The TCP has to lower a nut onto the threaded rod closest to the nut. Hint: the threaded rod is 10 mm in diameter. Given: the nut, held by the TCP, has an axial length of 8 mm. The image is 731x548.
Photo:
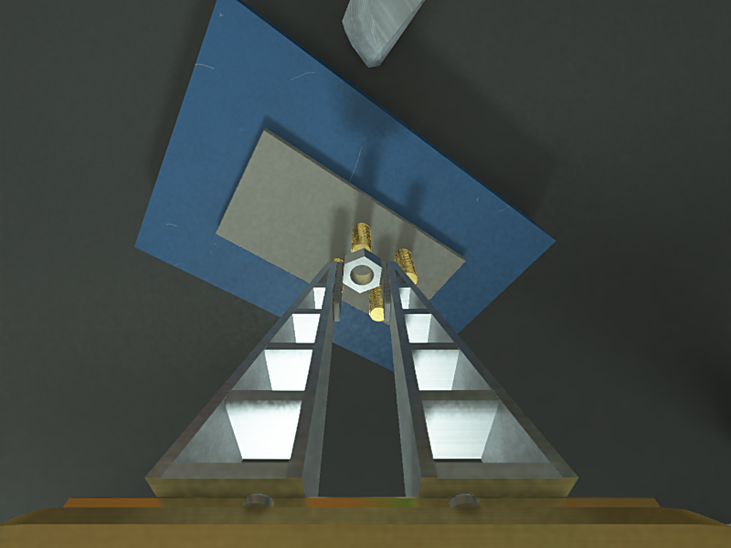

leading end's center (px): (362, 265)
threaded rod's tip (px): (361, 253)
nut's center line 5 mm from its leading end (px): (362, 271)
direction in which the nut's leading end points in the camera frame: [0.00, -0.53, 0.85]
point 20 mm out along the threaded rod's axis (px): (361, 274)
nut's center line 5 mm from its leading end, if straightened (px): (362, 271)
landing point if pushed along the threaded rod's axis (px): (362, 254)
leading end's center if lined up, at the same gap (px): (361, 264)
